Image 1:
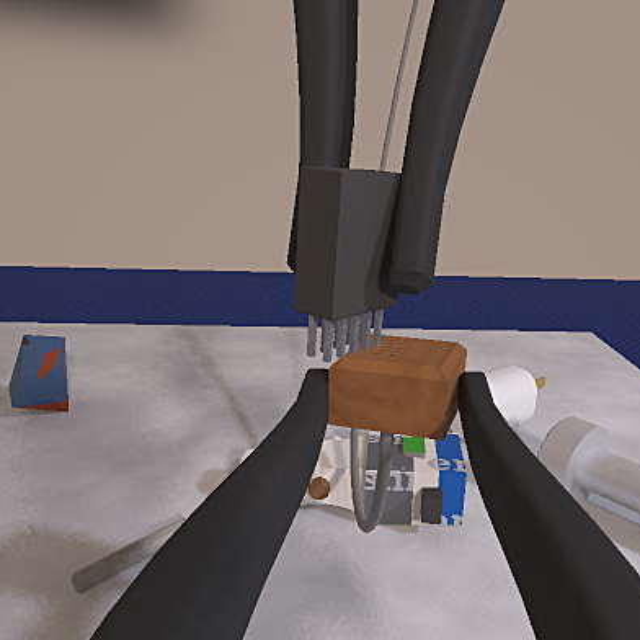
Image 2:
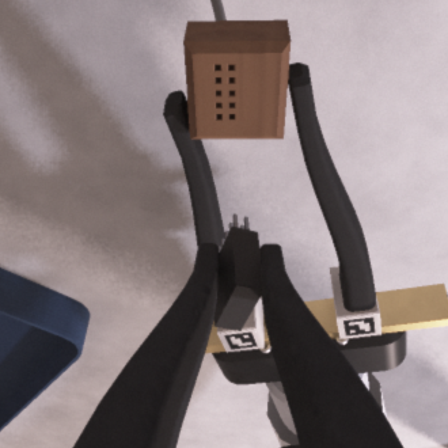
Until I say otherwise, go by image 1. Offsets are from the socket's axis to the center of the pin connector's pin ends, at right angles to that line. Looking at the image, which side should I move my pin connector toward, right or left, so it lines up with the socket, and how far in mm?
Right, 9.4 mm
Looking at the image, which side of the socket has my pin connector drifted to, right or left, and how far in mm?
Left, 9.4 mm
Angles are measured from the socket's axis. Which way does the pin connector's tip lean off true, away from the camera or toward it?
Away
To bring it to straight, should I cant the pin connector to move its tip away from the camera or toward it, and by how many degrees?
Tip toward the camera, 2°
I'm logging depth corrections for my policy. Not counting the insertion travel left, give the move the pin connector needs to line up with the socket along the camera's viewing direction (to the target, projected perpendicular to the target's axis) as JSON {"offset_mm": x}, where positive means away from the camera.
{"offset_mm": 40.1}
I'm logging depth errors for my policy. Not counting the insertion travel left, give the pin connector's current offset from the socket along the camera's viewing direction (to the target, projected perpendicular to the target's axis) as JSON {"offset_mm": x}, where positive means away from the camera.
{"offset_mm": -40.1}
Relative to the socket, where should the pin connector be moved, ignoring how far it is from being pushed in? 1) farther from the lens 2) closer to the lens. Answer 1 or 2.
1
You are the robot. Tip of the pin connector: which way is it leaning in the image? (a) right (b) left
b
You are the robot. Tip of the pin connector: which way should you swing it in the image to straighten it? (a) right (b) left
a
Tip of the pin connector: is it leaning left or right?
Left.
